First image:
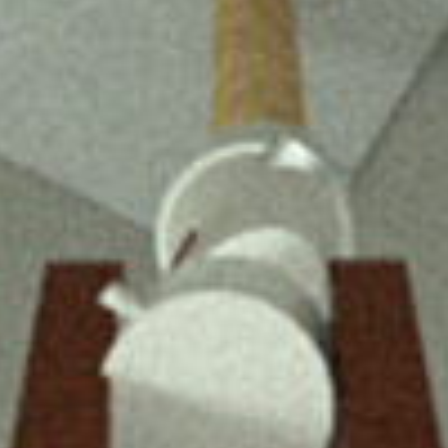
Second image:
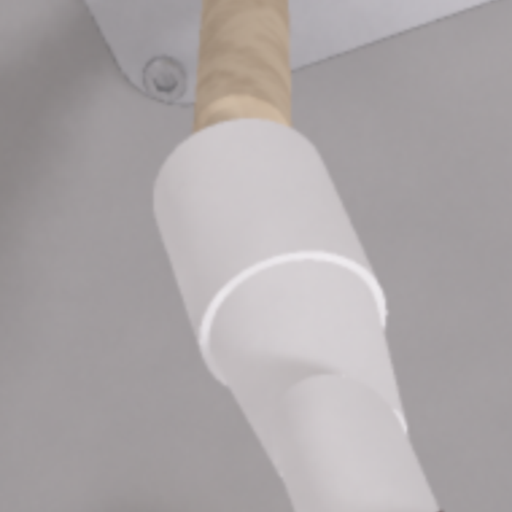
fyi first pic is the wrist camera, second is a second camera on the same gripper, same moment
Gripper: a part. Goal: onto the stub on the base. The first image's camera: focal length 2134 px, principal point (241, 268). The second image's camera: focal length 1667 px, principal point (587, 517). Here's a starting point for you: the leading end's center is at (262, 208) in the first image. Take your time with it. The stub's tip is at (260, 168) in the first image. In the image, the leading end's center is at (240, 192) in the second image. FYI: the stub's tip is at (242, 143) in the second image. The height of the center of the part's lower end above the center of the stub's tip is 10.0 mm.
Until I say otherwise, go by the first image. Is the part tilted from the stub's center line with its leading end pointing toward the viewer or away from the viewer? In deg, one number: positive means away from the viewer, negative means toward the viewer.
15

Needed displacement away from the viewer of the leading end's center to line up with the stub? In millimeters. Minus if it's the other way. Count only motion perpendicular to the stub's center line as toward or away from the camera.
0

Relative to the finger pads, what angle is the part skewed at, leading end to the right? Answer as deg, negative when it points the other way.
3
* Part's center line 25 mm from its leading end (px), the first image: (252, 248)
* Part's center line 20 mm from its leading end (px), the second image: (293, 324)
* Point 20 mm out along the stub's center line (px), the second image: (240, 246)
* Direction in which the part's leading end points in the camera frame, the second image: [-0.36, -0.70, 0.61]
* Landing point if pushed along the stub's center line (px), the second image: (241, 143)
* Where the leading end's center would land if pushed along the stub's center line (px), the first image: (260, 169)

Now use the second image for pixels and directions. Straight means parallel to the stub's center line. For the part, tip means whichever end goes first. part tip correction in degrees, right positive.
14

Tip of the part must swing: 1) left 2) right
2
